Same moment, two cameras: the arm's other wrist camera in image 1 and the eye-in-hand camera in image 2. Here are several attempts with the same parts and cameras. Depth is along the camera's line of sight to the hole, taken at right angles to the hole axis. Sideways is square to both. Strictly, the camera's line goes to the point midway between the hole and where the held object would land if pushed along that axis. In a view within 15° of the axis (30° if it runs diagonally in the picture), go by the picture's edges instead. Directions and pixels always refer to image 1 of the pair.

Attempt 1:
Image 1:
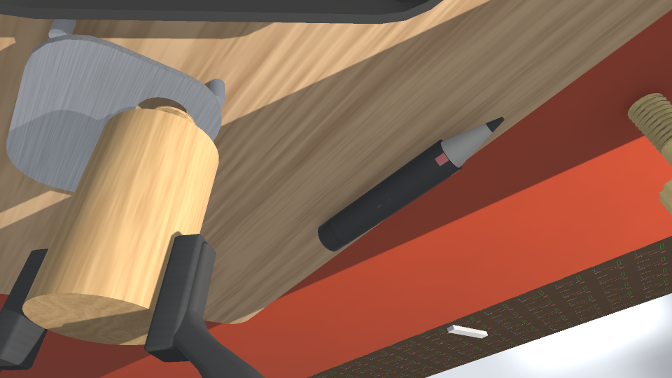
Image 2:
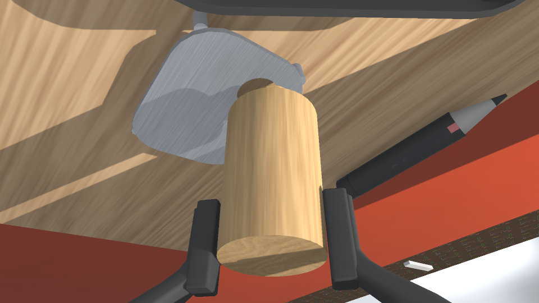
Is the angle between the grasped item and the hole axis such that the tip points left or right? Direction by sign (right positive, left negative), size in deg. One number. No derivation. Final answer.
+9
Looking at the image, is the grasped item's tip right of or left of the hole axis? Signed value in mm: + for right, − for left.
+3.0
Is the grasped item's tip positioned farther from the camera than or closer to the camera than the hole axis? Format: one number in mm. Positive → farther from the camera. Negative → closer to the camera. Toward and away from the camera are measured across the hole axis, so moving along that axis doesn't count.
-5.4
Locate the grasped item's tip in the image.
[172, 123]
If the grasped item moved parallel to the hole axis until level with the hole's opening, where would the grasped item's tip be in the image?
[173, 107]

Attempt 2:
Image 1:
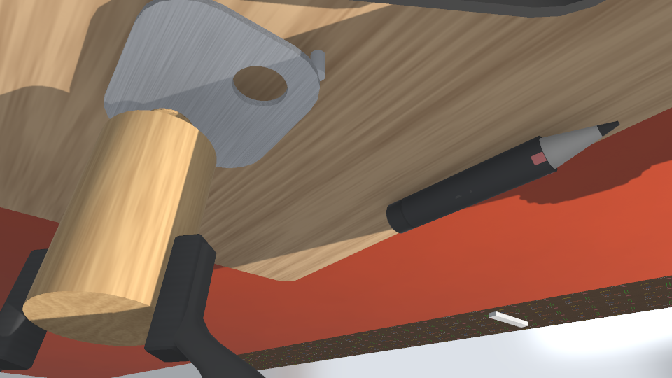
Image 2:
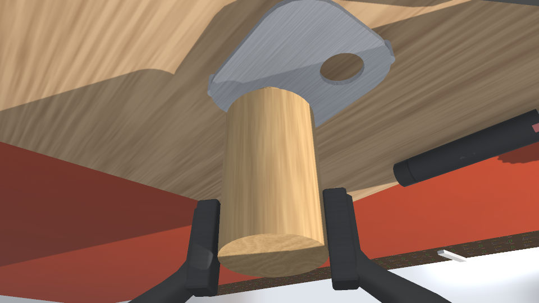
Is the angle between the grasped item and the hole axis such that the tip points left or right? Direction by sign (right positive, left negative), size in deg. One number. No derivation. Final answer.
+2
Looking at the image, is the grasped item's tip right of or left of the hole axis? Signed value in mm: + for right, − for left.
-25.0
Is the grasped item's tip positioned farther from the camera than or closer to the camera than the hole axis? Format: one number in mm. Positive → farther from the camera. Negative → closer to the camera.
+16.1
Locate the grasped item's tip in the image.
[169, 126]
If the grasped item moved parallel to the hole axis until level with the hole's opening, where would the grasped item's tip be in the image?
[175, 102]

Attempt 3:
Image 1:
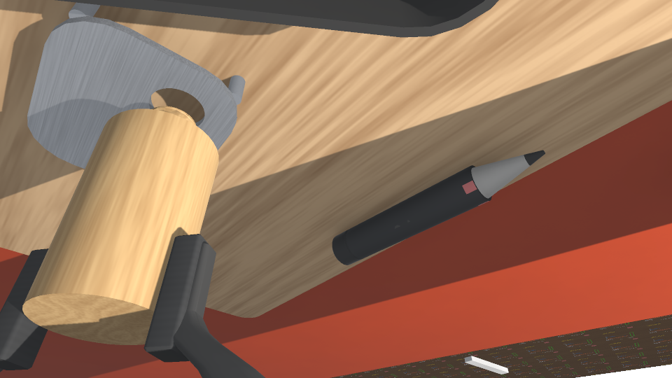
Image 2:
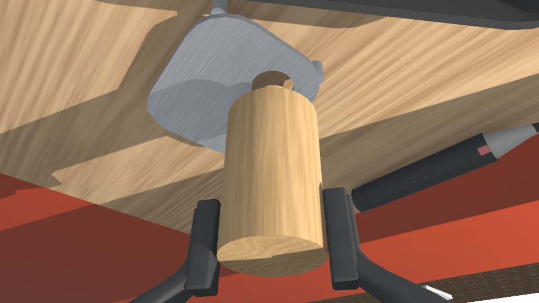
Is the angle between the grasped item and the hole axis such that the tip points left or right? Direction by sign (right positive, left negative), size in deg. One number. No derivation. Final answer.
0
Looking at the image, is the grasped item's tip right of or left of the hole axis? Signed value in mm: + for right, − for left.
0.0
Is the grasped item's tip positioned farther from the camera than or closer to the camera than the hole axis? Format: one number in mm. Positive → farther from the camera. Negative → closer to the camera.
0.0
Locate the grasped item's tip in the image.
[172, 123]
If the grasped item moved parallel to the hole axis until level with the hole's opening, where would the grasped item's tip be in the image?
[177, 109]
